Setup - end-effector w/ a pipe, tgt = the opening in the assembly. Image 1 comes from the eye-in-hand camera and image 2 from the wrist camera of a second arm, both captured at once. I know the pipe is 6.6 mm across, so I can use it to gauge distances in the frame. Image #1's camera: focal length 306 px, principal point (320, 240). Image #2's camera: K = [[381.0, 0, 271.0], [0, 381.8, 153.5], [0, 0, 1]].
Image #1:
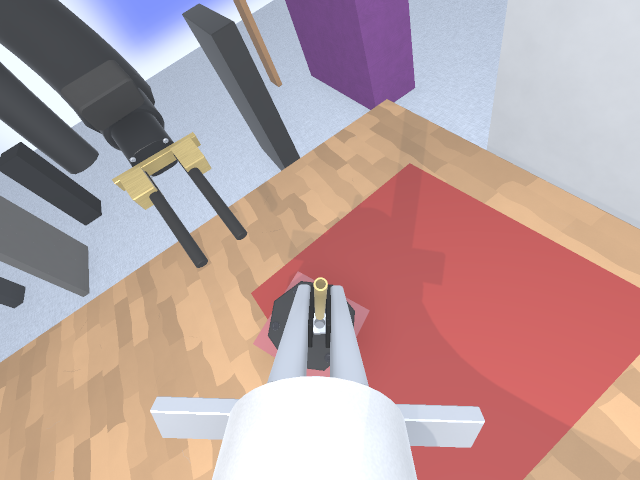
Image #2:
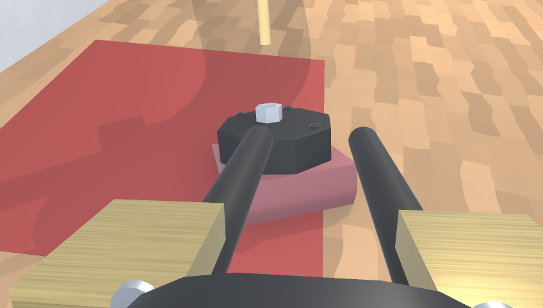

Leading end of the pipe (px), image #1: (319, 315)
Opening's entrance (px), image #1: (319, 322)
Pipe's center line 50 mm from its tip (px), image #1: (320, 299)
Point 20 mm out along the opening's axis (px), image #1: (319, 318)
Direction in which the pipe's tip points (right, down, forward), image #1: [-0.01, 0.41, 0.91]
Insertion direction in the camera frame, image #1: [-0.01, 0.41, 0.91]
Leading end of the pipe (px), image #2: (265, 44)
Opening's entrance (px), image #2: (268, 105)
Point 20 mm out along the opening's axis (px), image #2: (266, 75)
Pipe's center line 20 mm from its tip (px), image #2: (263, 10)
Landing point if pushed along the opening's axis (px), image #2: (269, 105)
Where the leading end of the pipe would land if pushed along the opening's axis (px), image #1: (319, 323)
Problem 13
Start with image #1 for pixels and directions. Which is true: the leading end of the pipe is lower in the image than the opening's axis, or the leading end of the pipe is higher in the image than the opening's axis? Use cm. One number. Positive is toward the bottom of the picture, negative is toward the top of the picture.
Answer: 0.09
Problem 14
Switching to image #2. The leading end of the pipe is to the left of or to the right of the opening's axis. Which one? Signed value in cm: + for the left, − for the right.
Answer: -0.07
